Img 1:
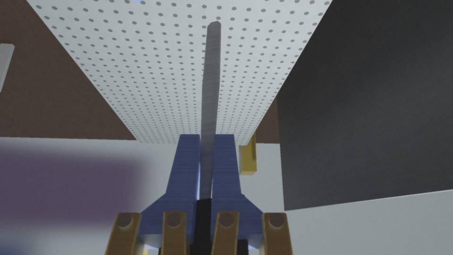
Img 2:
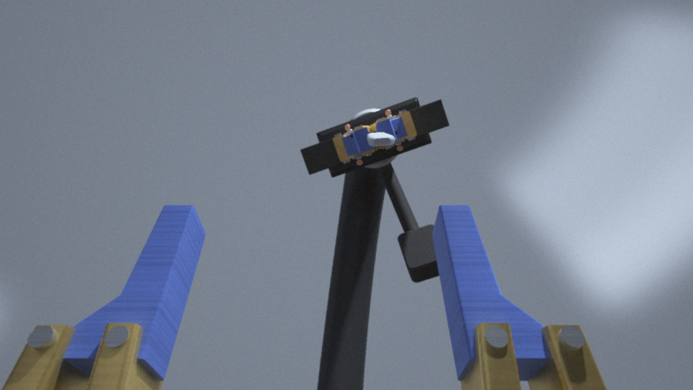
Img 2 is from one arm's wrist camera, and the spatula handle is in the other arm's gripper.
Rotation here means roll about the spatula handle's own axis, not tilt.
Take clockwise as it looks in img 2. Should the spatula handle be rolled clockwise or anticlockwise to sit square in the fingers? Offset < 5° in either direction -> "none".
Anticlockwise
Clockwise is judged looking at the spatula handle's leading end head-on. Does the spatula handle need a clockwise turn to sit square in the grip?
No
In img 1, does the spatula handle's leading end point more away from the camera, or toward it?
Away
